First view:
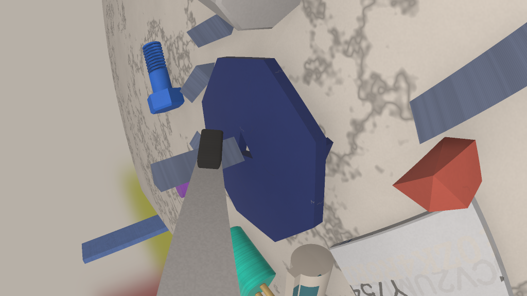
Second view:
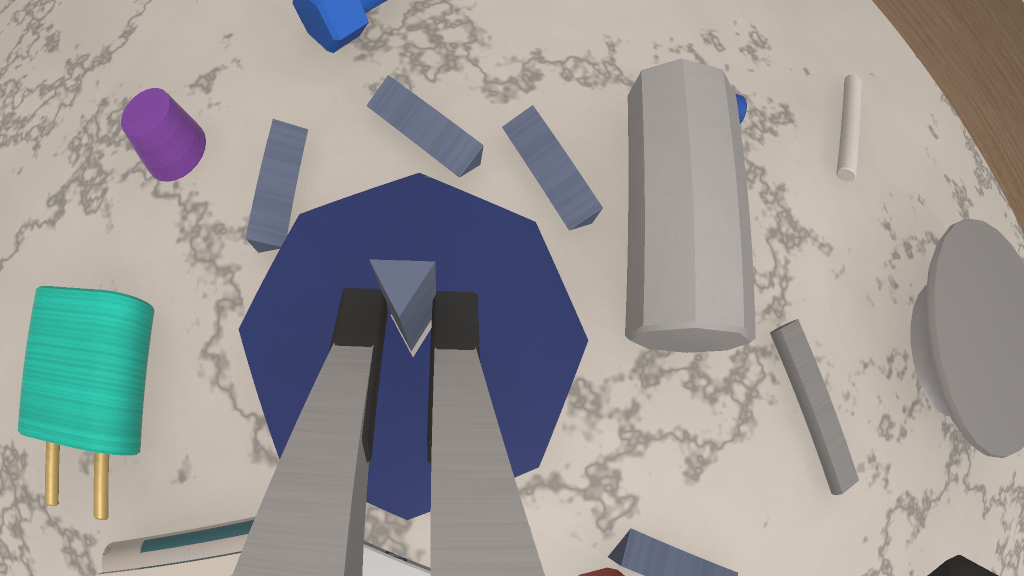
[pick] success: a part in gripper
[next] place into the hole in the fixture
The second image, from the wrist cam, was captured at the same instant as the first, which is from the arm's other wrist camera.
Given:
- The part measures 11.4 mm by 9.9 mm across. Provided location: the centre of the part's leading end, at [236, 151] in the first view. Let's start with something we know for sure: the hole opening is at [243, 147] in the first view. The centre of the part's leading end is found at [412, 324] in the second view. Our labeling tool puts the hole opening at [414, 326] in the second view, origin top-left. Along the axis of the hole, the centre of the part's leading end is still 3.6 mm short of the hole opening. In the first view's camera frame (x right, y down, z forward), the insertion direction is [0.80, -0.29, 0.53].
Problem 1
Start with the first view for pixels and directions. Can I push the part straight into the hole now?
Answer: Yes. It's lined up and straight, so guide it straight in.
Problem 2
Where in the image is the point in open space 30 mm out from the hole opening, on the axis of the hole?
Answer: [180, 169]
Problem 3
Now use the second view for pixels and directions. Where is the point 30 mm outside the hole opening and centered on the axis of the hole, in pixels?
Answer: [406, 294]
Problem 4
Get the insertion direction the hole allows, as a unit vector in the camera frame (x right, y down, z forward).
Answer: [-0.13, 0.27, 0.95]
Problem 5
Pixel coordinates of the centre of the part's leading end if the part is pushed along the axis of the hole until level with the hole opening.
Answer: [413, 327]
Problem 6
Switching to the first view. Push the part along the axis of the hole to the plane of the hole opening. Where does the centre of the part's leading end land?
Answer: [243, 148]
